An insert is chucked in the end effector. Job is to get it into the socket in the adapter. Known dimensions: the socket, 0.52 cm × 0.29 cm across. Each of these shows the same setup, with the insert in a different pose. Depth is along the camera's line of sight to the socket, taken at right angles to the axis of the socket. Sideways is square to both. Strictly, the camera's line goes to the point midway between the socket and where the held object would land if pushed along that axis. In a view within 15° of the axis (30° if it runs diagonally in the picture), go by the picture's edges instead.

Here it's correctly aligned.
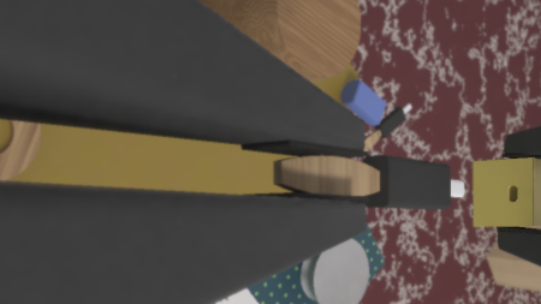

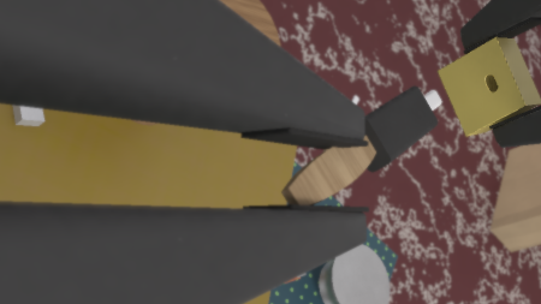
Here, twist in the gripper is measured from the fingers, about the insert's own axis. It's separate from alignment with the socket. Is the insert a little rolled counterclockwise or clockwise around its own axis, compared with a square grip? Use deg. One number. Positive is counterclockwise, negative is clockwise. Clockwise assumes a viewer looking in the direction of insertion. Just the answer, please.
23
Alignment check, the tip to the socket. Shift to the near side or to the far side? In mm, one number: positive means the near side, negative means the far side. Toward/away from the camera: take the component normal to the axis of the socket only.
6.9
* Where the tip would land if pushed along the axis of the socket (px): (470, 94)

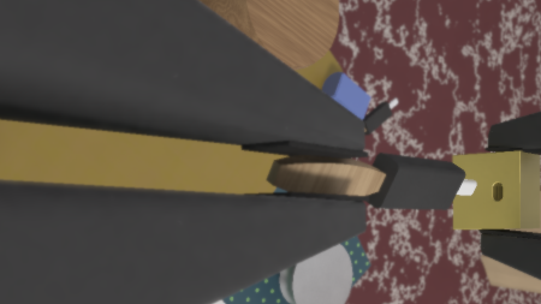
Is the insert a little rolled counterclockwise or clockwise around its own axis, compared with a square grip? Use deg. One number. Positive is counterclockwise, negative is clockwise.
-32
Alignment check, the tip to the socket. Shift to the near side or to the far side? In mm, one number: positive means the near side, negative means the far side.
3.7
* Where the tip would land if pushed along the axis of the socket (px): (485, 189)

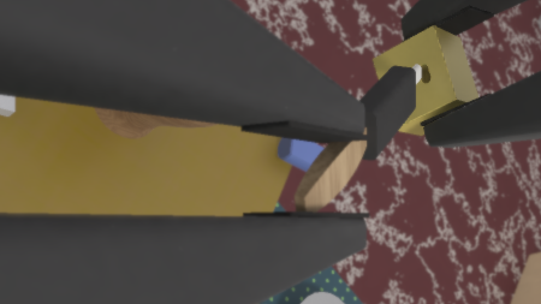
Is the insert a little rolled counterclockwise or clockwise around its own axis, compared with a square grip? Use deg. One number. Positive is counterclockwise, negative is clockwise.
-12
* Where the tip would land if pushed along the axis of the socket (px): (424, 74)

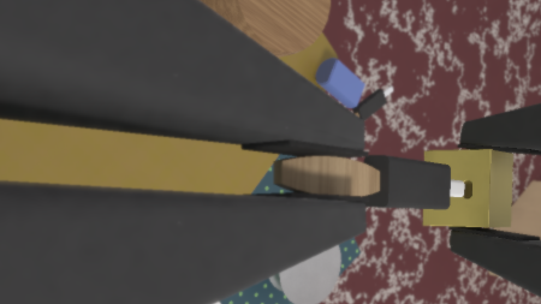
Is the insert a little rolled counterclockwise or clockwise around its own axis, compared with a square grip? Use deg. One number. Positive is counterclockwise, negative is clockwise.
-2
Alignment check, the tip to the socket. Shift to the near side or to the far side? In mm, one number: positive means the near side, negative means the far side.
-0.2
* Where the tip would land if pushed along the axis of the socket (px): (467, 189)

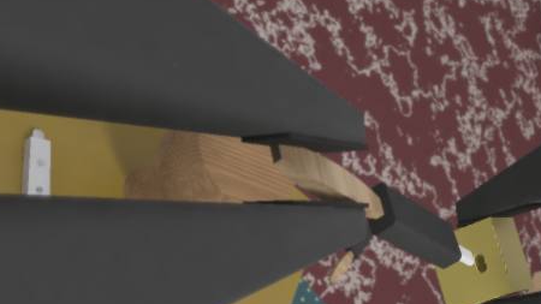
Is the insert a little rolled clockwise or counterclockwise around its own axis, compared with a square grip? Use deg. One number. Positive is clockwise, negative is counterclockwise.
-29
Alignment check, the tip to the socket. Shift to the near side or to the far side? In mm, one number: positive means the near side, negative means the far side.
0.4
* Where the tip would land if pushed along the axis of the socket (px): (478, 257)

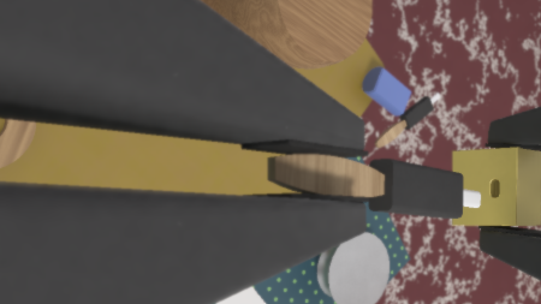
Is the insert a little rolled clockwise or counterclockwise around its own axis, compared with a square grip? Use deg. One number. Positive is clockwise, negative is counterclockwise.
0
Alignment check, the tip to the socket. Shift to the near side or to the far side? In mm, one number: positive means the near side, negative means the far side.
0.3
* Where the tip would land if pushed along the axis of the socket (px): (492, 200)

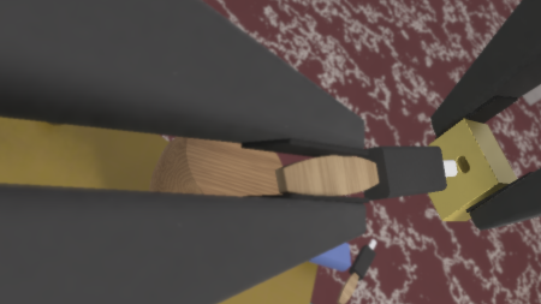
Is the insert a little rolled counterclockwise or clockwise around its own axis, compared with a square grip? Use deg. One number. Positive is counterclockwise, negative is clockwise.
7
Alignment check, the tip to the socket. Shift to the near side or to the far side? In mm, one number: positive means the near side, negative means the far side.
-1.5
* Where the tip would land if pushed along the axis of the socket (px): (466, 169)
